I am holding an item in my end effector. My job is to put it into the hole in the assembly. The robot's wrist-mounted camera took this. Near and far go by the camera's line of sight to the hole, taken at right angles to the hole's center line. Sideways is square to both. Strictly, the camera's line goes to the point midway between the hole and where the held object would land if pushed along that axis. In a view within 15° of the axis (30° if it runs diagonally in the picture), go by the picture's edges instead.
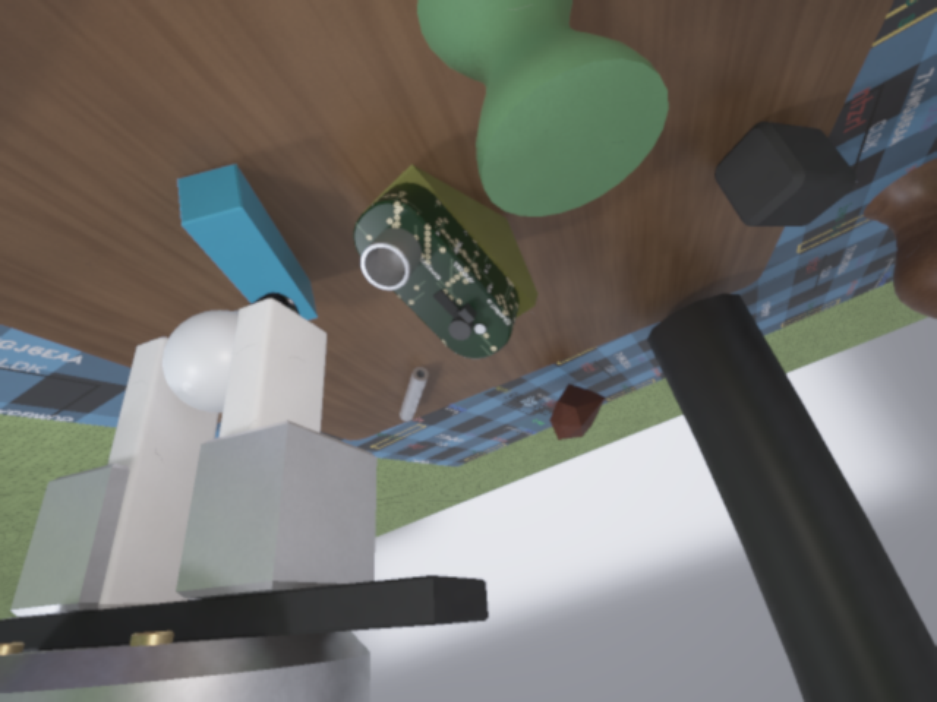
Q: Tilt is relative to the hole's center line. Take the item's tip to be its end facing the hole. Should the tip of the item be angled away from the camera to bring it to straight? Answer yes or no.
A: no
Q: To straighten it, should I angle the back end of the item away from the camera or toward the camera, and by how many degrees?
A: Away from the camera, 4 degrees
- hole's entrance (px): (384, 267)
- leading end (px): (279, 312)
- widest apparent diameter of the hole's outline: 45 px
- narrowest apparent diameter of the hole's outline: 37 px
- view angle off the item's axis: 39 degrees
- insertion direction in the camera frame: [0.21, -0.55, 0.81]
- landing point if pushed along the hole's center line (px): (334, 259)
